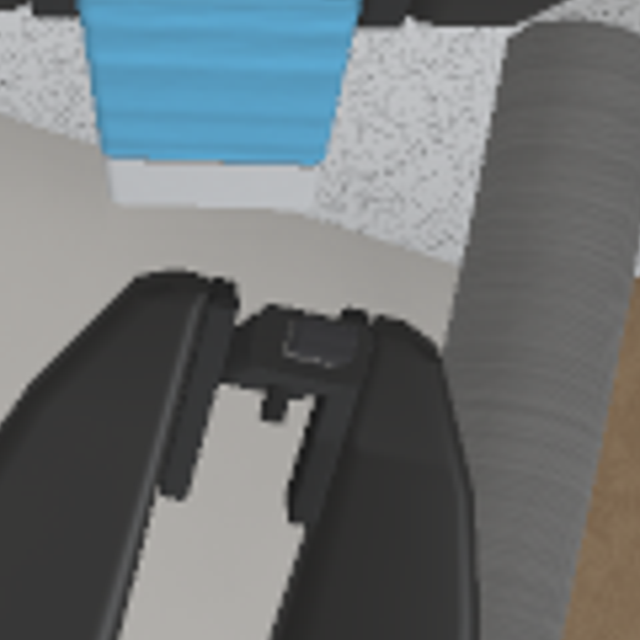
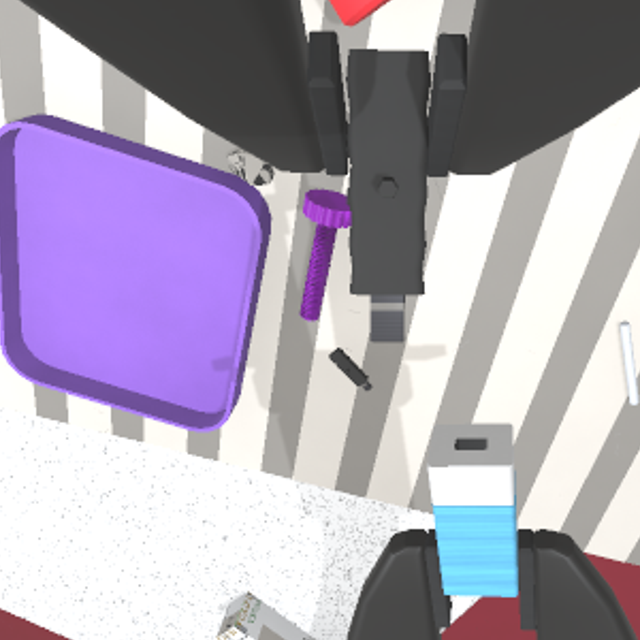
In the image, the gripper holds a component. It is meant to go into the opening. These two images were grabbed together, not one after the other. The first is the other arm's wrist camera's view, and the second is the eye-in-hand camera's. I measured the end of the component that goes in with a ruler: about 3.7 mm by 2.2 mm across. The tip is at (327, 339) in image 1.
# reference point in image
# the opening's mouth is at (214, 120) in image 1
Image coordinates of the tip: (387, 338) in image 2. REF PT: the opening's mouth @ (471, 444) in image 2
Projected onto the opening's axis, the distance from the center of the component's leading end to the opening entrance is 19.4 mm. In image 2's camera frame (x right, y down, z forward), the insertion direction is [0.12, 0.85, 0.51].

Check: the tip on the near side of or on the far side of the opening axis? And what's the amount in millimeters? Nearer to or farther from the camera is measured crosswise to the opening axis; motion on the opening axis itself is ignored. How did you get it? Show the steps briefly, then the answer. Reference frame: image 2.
Image 2: tip at (387, 338), opening at (471, 444)
Image 1: tip at (327, 339), opening at (214, 120)
Let g be the gap along the axis, d the offset away from image 2's camera, and s the offset to the right in image 2
s ≈ -8.5 mm
In image 2 it looks 12.1 mm out along the axis: 0.8 g + 0.6 d + 0.04 s = 12.1
In image 1 it looks 13.1 mm out along the axis: 0.36 g - 0.92 d - 0.15 s = 13.1
Solving: g = 19.5 mm, d = -5.2 mm
=> near side, 5.2 mm

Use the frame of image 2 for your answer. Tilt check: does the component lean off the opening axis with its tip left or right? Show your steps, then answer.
Tip at (387, 338)
20 mm back along its center line: (388, 145)
If it were straight, that would be at (358, 150)
The difference has a component of 28.5 px right
At about 10.43 px/mm, that's 28.5 / 10.43 = 2.7 mm
Its tail end leans asin(2.7 / 20) = 8° that way, so its tip points left
=> left

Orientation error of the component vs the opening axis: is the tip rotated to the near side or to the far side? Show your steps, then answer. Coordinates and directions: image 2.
If it were straight, the component would be seen about 63° from end-on
It's seen about 71° from end-on
Its tail end leans 71 - 63 = 8° to the far side, so its tip points to the near side
=> near side
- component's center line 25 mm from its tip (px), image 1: (267, 364)
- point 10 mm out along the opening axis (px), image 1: (212, 184)
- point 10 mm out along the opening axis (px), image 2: (465, 378)
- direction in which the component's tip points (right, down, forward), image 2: [-0.02, 0.92, 0.39]
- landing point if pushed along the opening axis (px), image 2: (407, 476)
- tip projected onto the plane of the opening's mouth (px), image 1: (357, 249)

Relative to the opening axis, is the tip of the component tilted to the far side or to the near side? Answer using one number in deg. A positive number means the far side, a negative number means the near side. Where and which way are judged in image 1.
-8

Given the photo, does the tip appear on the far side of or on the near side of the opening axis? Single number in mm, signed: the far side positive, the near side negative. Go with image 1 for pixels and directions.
-5.5

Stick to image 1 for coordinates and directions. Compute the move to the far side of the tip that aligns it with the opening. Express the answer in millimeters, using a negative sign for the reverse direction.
5.5
